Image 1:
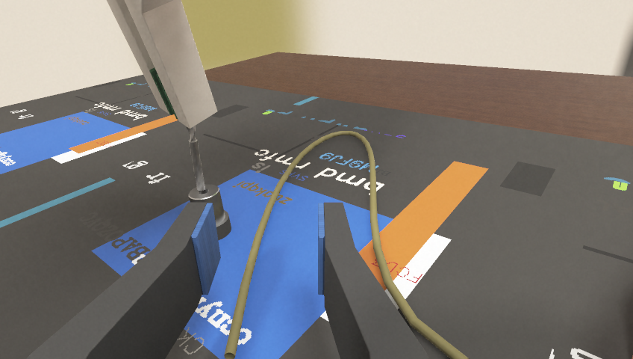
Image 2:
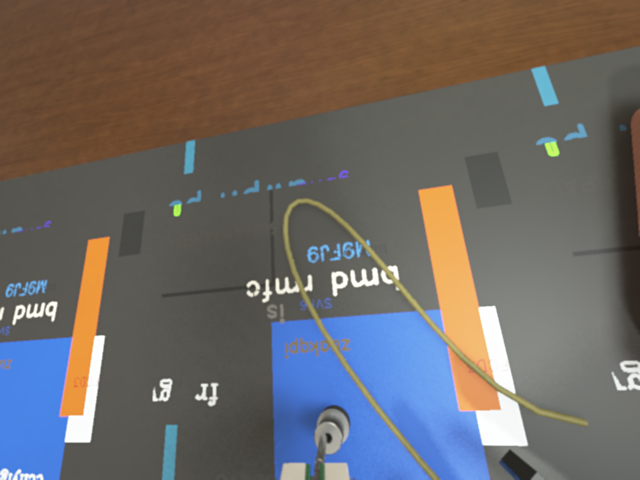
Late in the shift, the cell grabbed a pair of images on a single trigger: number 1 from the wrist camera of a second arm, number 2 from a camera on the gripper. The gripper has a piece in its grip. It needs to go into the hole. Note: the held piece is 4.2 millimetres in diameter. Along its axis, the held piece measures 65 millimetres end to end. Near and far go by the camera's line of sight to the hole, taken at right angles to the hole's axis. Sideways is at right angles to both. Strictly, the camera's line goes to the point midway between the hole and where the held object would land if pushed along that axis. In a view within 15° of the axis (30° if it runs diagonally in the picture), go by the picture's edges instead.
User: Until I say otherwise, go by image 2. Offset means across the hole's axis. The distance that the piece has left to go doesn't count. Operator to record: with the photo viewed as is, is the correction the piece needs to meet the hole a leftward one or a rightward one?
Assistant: Rightward
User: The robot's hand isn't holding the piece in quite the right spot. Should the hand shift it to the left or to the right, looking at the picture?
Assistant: It should shift it to the right.
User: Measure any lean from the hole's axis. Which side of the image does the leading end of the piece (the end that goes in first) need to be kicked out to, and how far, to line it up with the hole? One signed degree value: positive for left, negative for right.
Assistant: -7°
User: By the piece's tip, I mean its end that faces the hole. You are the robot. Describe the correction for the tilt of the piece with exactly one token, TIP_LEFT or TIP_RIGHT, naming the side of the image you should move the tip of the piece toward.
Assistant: TIP_RIGHT
